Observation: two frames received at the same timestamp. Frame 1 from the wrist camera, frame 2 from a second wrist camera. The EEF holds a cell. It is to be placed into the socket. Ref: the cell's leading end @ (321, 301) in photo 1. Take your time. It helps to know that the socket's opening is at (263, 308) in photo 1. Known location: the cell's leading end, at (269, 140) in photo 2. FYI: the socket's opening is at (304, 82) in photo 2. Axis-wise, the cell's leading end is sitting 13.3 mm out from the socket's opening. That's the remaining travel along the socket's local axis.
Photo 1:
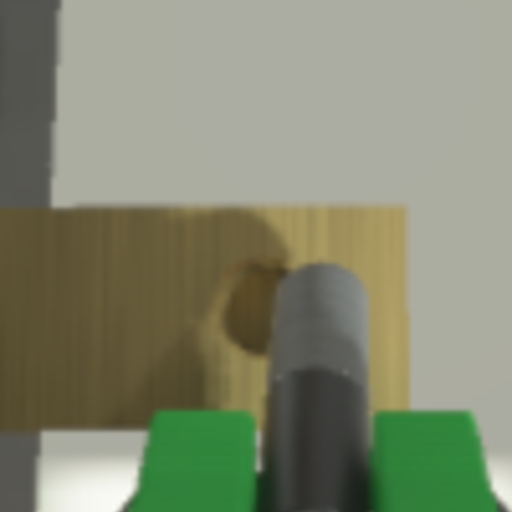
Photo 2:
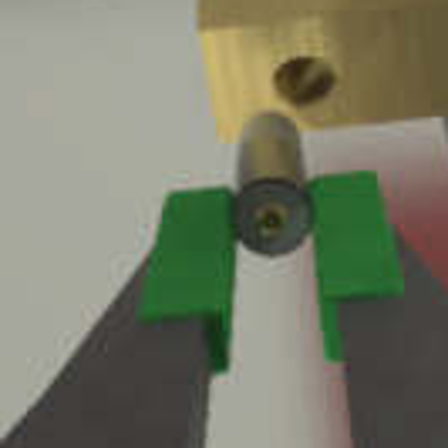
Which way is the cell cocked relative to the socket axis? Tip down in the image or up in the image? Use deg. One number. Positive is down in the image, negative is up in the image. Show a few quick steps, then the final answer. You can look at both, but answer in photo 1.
Tip at (321, 301)
30 mm back along its center line: (314, 462)
If it were straight, that would be at (319, 294)
The difference has a component of 169.1 px down in the image
At about 10.89 px/mm, that's 169.1 / 10.89 = 15.5 mm
Its rear end leans asin(15.5 / 30) = 31° that way, so its tip points up in the image
Answer: -31
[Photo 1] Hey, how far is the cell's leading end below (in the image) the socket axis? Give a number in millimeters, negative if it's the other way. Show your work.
Tip at (321, 301), socket at (263, 308)
Gap along the axis ≈ 13.3 mm
Pushed straight in, it lands at (322, 304)
Its miss has a component of 3.9 px up in the image
Scale that way ≈ 8.39 px/mm
Offset = 3.9 / 8.39 = 0.5 mm
Answer: -0.5
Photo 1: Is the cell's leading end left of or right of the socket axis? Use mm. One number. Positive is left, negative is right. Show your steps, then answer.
Tip at (321, 301), socket at (263, 308)
Gap along the axis ≈ 13.3 mm
Pushed straight in, it lands at (322, 304)
Its miss has a component of 59.1 px right
Scale that way ≈ 8.37 px/mm
Offset = 59.1 / 8.37 = 7.1 mm
Answer: -7.1
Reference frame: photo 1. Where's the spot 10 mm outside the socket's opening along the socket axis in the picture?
(259, 306)
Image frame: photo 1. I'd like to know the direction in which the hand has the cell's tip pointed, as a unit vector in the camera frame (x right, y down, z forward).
[0.02, -0.36, 0.93]
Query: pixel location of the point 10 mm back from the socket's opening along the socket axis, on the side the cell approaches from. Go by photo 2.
(309, 120)
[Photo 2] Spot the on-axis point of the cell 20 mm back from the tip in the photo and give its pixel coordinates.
(270, 170)
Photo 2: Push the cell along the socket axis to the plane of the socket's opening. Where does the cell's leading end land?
(266, 89)
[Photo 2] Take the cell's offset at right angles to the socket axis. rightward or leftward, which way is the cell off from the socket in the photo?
leftward
